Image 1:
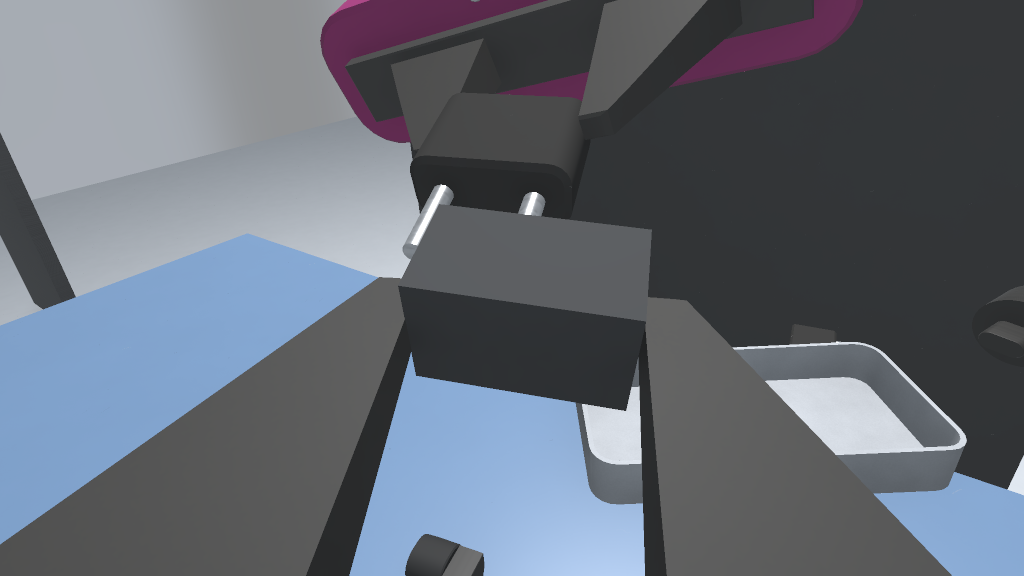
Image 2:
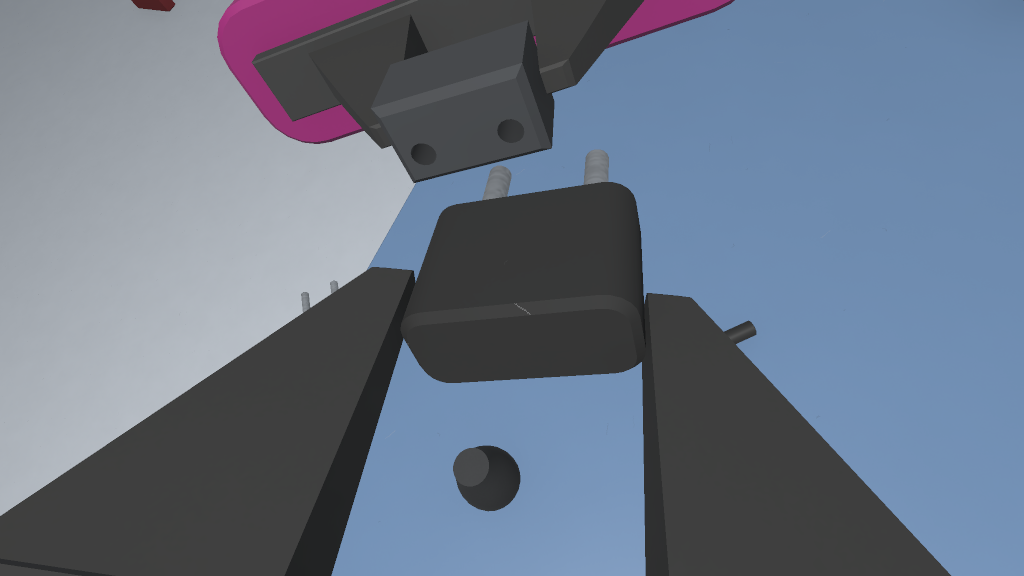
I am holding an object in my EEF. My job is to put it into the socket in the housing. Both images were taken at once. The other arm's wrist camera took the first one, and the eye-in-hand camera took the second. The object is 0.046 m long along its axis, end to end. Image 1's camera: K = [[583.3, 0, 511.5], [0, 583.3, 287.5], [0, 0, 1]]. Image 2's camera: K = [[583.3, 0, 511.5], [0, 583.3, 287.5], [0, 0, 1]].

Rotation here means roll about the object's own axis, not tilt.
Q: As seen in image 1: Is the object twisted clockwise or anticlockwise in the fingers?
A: clockwise

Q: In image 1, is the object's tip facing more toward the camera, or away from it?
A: toward

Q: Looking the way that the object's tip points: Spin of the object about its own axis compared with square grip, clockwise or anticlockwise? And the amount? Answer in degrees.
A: anticlockwise, 16°

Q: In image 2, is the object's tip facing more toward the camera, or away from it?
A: away

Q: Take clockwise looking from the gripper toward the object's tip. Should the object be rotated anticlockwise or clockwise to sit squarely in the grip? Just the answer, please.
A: clockwise

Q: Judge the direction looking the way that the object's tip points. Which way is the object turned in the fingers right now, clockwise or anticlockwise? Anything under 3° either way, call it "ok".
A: anticlockwise
